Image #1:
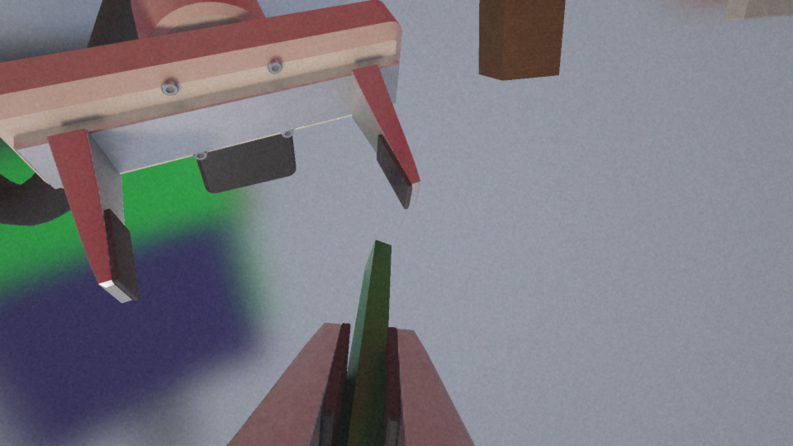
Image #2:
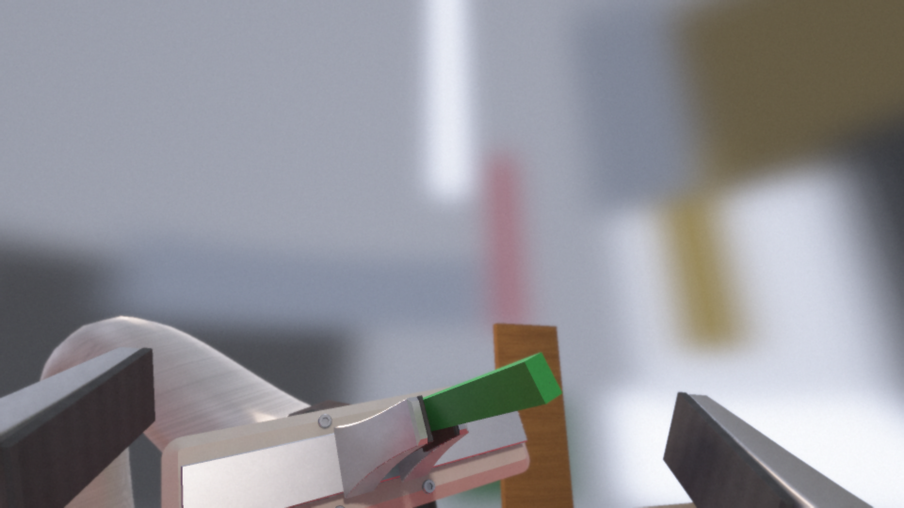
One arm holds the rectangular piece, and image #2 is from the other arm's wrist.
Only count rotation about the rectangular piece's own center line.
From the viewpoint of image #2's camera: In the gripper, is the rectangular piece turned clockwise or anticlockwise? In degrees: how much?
anticlockwise, 15°

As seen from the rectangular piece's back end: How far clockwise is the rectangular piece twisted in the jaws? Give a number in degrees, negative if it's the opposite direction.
15

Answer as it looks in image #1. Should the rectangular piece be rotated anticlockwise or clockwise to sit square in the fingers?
anticlockwise
